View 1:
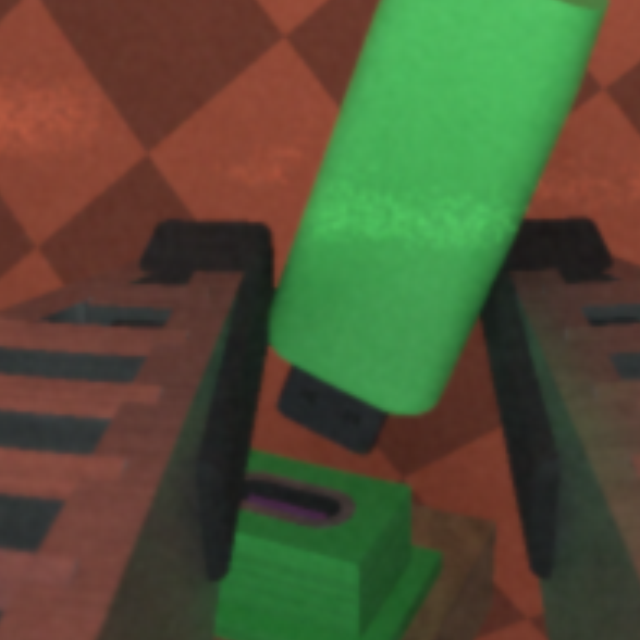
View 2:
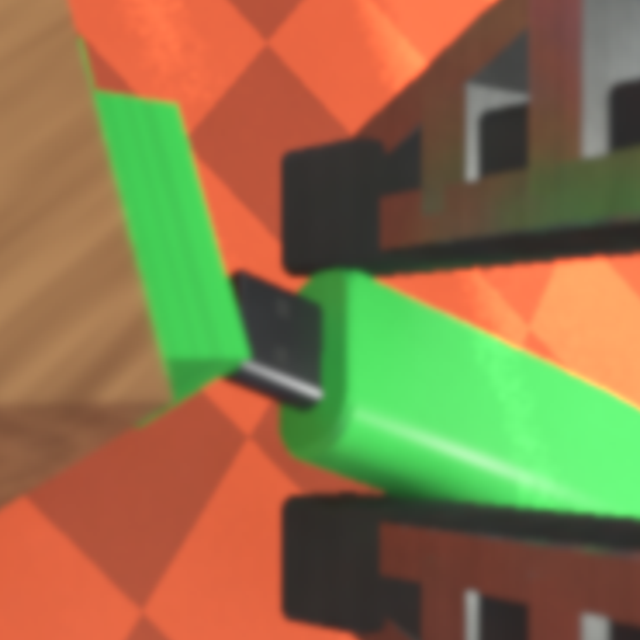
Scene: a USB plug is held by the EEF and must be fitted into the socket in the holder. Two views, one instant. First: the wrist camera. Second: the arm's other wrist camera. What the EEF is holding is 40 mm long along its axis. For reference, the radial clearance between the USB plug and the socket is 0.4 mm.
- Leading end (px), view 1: (323, 428)
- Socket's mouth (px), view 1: (286, 499)
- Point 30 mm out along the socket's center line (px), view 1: (271, 146)
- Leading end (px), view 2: (229, 322)
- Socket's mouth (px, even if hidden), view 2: (157, 268)
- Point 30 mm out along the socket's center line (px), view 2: (470, 289)
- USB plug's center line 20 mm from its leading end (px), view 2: (453, 417)
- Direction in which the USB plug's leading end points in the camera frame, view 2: [-0.85, -0.32, -0.41]
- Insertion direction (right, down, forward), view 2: [-0.82, 0.00, -0.57]
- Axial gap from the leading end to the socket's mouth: 6.5 mm
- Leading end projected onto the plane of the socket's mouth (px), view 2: (151, 319)
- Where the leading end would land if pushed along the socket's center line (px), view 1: (326, 495)
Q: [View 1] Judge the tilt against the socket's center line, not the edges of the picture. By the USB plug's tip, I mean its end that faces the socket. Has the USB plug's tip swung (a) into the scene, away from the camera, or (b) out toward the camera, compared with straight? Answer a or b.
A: a
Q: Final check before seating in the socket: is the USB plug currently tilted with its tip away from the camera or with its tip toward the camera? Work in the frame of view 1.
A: It is tilted with its tip 10° away from the camera.
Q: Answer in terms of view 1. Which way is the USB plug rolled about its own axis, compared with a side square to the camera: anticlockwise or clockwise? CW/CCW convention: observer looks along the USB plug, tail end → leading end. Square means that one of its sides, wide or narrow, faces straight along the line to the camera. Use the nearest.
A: Clockwise
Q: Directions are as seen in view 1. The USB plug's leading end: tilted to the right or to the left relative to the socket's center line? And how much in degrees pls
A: 18 degrees left
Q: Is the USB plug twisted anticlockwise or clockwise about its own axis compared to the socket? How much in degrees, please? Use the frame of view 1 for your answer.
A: 2 degrees anticlockwise
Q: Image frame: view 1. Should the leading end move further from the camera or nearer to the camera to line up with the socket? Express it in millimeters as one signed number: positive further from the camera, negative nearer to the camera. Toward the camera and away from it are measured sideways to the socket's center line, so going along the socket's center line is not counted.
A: -0.4
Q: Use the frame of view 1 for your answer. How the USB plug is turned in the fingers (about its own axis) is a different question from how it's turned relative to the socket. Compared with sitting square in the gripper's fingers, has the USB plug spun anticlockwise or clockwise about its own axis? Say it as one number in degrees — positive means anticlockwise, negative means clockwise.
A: -22
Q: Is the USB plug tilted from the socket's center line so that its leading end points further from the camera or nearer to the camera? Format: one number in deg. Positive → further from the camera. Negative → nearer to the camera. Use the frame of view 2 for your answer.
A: +10
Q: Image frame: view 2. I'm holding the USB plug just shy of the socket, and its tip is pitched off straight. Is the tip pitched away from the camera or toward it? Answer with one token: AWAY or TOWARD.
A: AWAY
